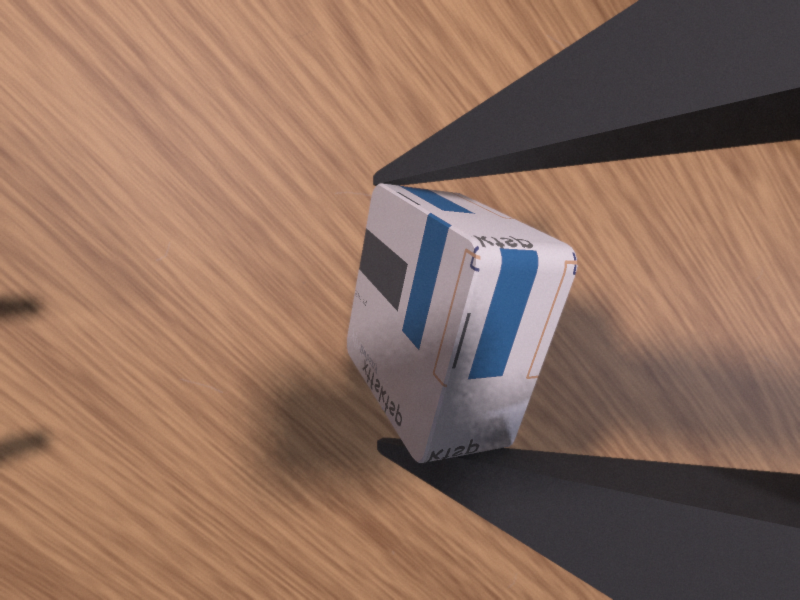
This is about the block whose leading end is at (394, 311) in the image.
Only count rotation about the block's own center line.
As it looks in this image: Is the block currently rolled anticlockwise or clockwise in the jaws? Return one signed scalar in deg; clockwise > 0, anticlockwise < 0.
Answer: 27
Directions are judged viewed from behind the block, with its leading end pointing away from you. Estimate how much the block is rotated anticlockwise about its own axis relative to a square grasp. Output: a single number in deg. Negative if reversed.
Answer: 27
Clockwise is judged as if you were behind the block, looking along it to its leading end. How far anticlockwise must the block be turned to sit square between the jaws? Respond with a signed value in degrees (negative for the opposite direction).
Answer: -27
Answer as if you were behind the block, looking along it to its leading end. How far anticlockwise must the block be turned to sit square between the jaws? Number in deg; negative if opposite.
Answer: -27
